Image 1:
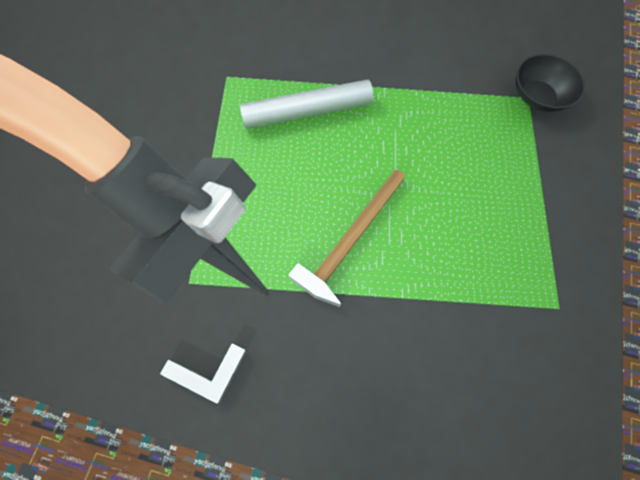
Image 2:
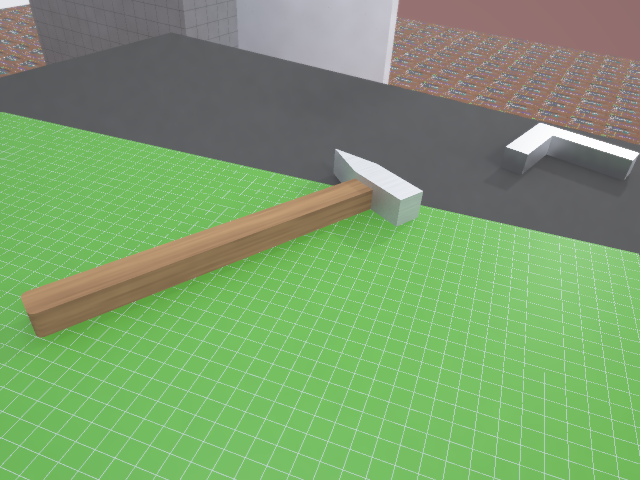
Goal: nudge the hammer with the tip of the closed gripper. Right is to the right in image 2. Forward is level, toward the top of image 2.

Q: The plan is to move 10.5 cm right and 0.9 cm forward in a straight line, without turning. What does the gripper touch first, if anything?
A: Nothing
